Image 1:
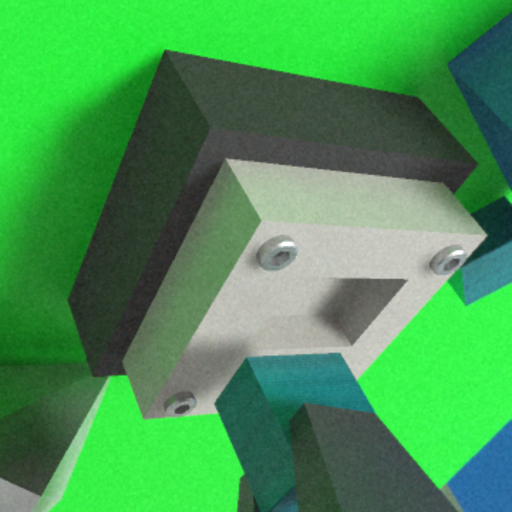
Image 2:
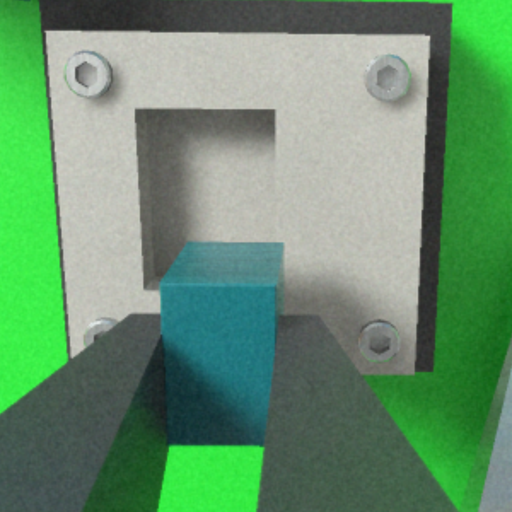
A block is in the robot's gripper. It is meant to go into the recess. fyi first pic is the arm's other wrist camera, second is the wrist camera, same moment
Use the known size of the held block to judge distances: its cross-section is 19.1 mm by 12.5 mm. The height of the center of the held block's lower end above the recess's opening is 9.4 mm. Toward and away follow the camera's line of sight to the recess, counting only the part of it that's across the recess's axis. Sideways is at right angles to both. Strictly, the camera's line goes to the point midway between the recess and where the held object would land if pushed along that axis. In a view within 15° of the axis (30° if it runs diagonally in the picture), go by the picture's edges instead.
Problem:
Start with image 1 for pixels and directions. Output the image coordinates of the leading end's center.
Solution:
(276, 376)

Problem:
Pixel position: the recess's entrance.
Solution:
(326, 315)

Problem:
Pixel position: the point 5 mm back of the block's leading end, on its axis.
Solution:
(289, 401)

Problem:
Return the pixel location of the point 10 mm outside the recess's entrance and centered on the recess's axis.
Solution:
(352, 359)

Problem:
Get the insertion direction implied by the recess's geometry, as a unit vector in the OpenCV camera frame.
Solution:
[-0.31, -0.76, 0.57]

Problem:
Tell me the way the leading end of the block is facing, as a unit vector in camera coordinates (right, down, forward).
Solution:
[-0.31, -0.76, 0.57]

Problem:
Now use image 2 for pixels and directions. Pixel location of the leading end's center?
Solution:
(237, 311)

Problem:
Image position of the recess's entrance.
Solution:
(207, 202)

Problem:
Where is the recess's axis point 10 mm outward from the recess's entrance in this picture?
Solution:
(198, 216)

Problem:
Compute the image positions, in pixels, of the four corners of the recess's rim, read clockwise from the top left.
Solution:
(134, 108), (275, 109), (276, 292), (143, 290)

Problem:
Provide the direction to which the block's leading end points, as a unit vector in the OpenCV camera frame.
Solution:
[-0.01, -0.29, 0.96]

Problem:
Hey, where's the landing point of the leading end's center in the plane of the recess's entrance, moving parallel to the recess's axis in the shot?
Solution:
(243, 292)

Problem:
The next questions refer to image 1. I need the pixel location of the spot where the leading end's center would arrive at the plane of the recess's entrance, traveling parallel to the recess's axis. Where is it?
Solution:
(254, 333)

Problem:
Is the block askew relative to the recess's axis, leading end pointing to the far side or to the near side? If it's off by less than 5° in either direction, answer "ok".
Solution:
ok

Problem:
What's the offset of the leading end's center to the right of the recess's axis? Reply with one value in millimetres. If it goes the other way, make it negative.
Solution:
-12

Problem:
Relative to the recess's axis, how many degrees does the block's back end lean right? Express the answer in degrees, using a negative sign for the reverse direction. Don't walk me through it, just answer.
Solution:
0

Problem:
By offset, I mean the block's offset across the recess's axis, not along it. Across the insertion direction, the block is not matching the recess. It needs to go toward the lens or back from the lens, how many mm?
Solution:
Back from the lens, 6 mm.

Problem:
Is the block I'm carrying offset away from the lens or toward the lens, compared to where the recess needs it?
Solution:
It's offset toward the lens.
